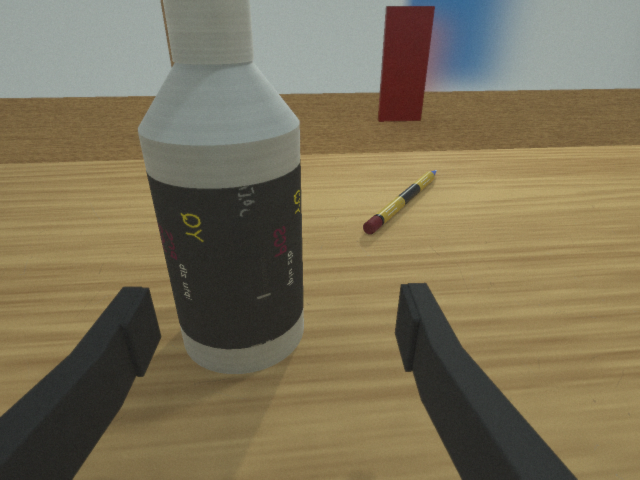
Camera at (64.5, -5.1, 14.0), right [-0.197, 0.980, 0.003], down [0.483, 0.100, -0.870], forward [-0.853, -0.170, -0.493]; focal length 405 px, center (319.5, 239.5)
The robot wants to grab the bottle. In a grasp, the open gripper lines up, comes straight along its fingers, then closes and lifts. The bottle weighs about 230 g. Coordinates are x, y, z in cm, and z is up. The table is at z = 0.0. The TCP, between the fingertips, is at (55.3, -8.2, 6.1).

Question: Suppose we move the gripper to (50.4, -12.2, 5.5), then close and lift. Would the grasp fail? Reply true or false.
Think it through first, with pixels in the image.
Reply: Open fingertips: (137, 238) and (307, 236)
Their height above the table: 5.5 cm
Way in: clear.
The fingers overlap it by 2.6 cm from their tips.
Width at the pads: 5.8 cm
Once gripped, the pads press on it about 10° from head-on.
Weight: about 230 g
Center of mass: (232, 221)
The pads can hold that.
Answer: false
